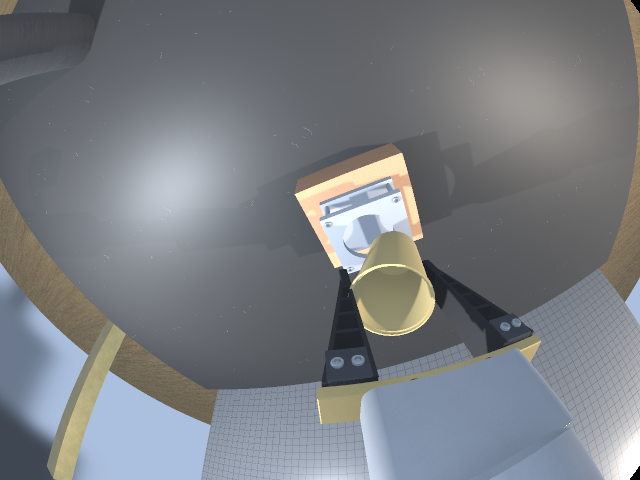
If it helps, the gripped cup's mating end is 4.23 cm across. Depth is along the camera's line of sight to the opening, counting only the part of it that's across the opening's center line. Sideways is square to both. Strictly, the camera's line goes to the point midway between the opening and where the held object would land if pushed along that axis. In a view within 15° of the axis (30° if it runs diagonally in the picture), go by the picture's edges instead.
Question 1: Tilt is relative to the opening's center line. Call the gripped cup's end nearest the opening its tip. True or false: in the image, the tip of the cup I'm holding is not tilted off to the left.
True
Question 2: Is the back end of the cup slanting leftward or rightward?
It slants leftward.
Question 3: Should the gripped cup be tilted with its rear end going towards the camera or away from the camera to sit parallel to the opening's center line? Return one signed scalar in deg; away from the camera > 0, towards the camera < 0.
18.5
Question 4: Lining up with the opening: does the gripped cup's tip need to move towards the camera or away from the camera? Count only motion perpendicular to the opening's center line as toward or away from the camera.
Towards
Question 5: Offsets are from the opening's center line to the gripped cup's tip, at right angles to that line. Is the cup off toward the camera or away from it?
away
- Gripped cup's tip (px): [393, 254]
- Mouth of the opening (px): [369, 237]
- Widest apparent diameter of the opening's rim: 53 px
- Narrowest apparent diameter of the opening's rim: 42 px
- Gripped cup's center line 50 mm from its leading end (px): [392, 284]
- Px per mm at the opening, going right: 1.1
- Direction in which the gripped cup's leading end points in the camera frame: [0.30, -0.37, 0.88]
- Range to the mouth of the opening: 22.3 cm
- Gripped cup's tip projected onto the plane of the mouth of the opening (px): [388, 241]
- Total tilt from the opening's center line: 21.0 deg
